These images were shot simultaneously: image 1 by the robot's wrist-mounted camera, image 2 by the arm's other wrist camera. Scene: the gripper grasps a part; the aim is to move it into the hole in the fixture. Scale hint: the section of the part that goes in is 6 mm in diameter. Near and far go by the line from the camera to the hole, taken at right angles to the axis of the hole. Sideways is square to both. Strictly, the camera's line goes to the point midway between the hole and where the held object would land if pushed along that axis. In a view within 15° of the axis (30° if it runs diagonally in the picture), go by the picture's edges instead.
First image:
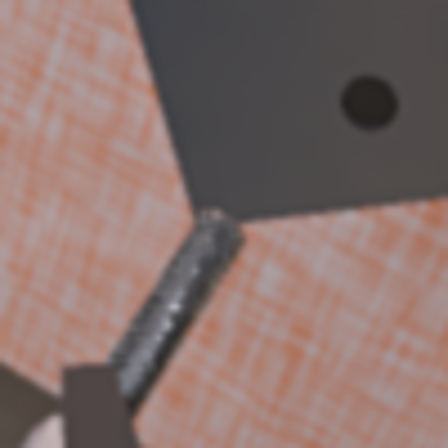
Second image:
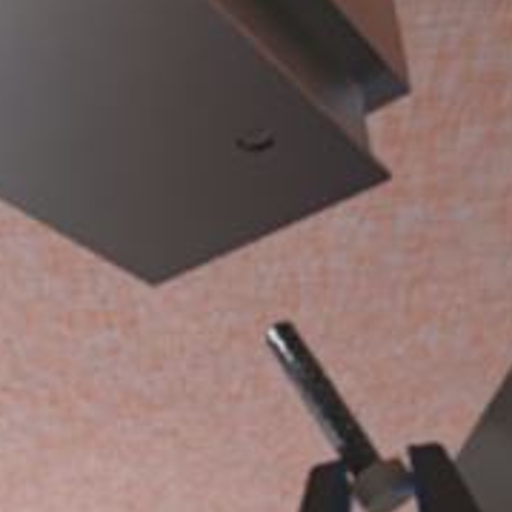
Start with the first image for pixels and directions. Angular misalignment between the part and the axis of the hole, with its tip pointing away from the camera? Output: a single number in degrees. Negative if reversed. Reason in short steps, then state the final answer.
Tip at (222, 230)
20 mm back along its center line: (133, 369)
If it were straight, that would be at (127, 308)
The difference has a component of 44.7 px farther from the camera
At about 7.6 px/mm, that's 44.7 / 7.6 = 5.9 mm
Its tail end leans asin(5.9 / 20) = 17° that way, so its tip points closer to the camera
Final answer: -17
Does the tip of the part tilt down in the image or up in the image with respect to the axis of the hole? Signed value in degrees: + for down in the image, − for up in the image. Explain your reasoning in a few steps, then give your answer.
Tip at (222, 230)
20 mm back along its center line: (133, 369)
If it were straight, that would be at (127, 308)
The difference has a component of 52.2 px down in the image
At about 9.96 px/mm, that's 52.2 / 9.96 = 5.2 mm
Its tail end leans asin(5.2 / 20) = 15° that way, so its tip points up in the image
Final answer: -15
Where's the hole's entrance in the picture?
(369, 103)
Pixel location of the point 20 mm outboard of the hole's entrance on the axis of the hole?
(297, 162)
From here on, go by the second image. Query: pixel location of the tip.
(278, 331)
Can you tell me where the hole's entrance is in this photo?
(256, 140)
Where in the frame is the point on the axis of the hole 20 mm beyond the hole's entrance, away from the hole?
(267, 233)
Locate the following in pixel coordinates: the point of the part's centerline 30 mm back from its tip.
(369, 471)
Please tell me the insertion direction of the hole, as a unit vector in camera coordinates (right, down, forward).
[-0.08, -0.93, 0.37]
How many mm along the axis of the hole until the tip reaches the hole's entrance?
39.9 mm
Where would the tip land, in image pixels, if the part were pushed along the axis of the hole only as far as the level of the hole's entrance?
(254, 137)
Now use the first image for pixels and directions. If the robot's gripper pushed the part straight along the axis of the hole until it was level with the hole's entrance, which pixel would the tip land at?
(375, 103)
